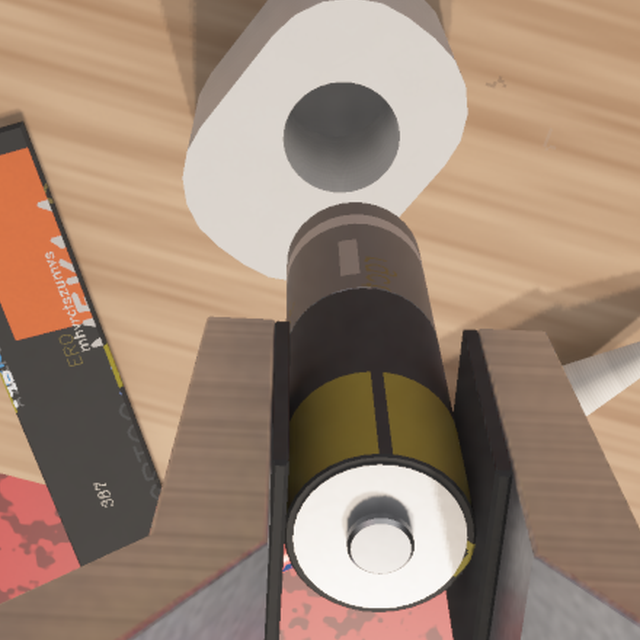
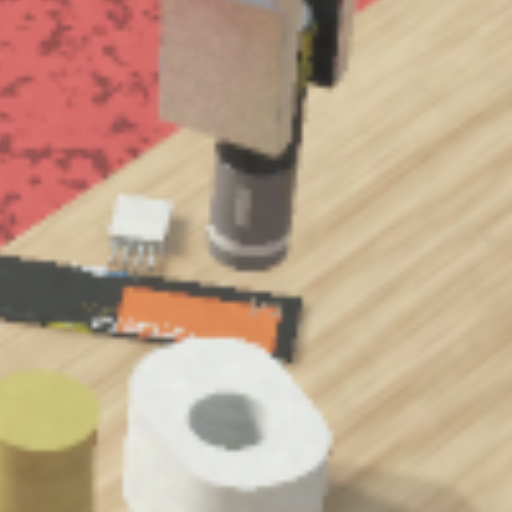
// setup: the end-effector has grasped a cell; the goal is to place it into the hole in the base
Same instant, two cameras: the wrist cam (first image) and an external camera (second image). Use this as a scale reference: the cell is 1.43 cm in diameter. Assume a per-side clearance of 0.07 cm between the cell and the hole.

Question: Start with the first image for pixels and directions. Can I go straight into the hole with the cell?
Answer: Yes. It's lined up and straight, so slide it straight in.
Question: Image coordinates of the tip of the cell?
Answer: (353, 262)
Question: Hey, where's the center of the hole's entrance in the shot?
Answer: (341, 138)
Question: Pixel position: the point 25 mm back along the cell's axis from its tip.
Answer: (364, 375)
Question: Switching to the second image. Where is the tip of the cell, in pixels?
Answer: (247, 247)
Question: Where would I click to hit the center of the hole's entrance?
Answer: (230, 420)
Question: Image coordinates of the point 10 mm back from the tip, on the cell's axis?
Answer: (252, 202)
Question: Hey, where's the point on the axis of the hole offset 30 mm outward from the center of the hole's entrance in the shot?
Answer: (244, 294)
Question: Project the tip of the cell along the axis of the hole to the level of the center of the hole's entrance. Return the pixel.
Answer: (229, 420)
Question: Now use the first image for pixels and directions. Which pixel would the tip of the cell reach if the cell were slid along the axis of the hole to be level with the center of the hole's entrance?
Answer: (341, 139)
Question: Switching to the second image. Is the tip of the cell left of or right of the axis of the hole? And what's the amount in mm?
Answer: 0.2 mm left
